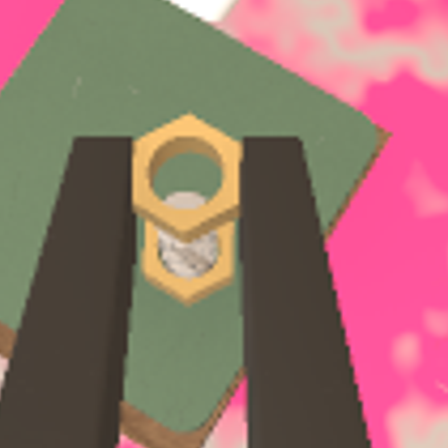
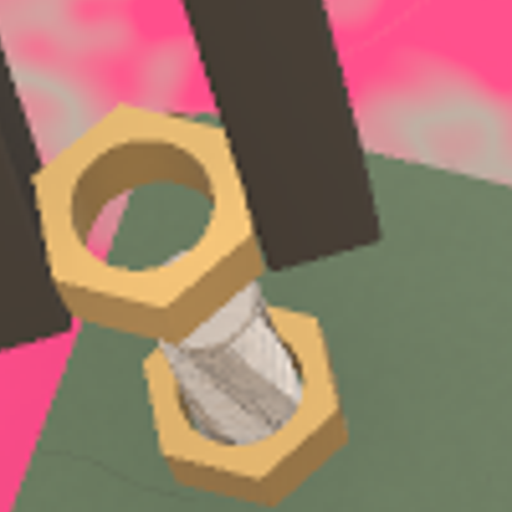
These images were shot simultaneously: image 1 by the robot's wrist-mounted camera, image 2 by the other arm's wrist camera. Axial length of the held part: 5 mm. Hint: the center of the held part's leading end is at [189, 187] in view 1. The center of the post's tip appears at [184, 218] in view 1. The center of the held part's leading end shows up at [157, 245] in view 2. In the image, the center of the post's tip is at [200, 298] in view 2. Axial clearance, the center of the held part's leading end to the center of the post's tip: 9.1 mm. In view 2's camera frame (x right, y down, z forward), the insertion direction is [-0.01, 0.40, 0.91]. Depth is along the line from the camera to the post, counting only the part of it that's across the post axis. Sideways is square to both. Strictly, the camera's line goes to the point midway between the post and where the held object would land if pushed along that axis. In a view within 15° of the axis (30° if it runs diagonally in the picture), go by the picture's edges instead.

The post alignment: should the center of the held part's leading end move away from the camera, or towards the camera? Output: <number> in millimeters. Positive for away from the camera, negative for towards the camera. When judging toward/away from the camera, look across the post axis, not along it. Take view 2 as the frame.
+1
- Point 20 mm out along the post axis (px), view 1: [176, 161]
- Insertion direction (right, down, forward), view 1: [0.02, 0.29, 0.96]
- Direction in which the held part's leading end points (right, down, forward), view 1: [0.05, 0.29, 0.96]
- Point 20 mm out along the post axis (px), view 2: [129, 140]
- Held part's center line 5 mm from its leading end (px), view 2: [142, 205]
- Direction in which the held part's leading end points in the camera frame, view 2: [-0.04, 0.41, 0.91]
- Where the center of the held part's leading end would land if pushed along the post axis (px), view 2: [189, 313]
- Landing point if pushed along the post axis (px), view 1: [192, 211]
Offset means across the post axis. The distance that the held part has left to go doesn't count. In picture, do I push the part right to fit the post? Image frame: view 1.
No
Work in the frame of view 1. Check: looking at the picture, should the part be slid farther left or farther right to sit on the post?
Farther left
